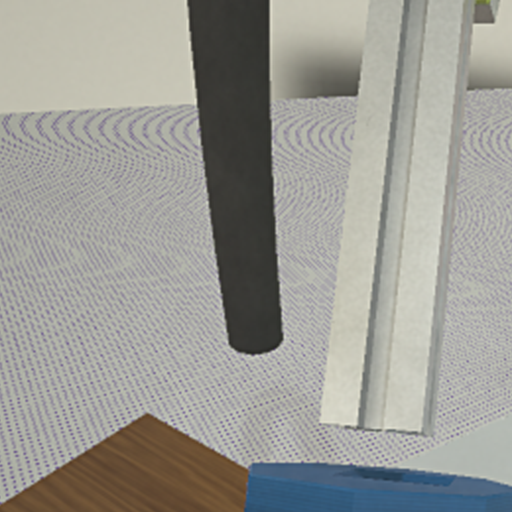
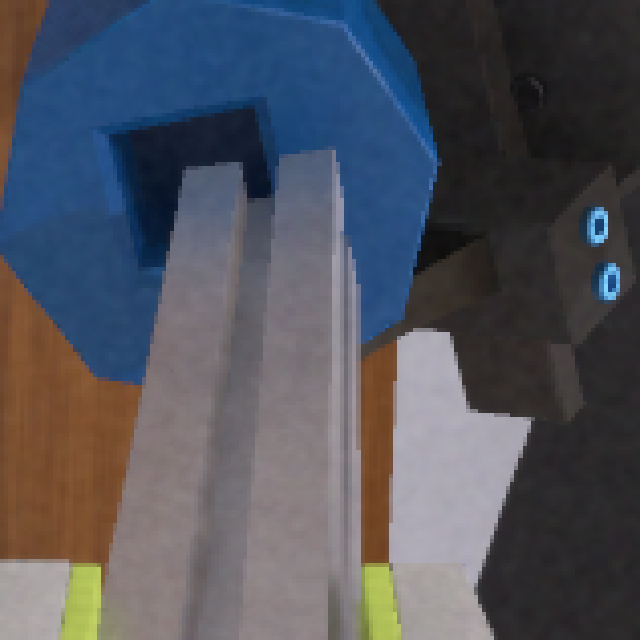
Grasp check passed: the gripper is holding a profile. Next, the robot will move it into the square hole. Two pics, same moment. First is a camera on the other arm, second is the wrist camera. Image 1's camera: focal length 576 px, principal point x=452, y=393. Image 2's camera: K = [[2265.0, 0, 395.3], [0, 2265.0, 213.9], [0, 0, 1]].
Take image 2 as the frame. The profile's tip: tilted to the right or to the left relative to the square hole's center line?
right
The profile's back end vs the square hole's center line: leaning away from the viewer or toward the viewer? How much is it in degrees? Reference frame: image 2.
away, 1°
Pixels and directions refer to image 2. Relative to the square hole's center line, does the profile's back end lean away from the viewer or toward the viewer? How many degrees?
away, 1°
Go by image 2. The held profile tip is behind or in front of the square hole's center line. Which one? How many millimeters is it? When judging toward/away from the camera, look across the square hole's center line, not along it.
behind, 0.8 mm
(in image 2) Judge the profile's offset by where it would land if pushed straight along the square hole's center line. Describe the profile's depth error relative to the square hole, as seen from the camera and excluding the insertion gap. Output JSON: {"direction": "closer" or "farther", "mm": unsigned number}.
{"direction": "farther", "mm": 0.8}
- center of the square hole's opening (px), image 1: x=398, y=476
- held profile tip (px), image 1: x=380, y=430
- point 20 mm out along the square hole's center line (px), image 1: x=410, y=359
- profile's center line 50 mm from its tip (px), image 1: x=412, y=131
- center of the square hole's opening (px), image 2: x=196, y=194
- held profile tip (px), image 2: x=272, y=228
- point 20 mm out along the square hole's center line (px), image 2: x=192, y=266
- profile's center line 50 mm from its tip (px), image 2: x=252, y=459
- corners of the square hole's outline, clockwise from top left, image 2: x=106, y=138, x=254, y=110, x=284, y=248, x=139, y=275
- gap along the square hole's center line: 7.5 mm
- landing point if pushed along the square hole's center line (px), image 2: x=271, y=202
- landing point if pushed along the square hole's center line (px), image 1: x=376, y=478
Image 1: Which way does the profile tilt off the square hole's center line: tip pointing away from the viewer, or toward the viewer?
toward
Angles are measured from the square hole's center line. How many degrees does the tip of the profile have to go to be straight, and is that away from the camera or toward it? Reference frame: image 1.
2°, away from the camera
